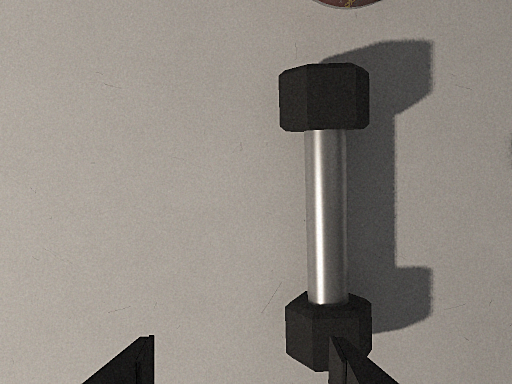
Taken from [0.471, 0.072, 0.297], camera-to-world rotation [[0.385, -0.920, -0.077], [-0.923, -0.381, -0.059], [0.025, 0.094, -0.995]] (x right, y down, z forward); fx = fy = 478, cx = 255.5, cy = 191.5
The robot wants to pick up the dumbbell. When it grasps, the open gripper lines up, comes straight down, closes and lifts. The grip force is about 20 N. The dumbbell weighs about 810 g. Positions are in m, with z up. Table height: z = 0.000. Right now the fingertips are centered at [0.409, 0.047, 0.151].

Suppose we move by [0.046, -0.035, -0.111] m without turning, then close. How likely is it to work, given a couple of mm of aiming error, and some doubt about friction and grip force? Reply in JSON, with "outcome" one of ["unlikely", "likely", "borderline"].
{"outcome": "unlikely"}

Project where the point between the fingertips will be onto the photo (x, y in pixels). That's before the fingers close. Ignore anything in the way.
[333, 216]

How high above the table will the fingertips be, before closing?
0.040 m

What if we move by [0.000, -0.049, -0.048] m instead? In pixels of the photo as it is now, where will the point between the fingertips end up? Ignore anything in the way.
[349, 350]

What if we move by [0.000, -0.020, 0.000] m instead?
[300, 381]
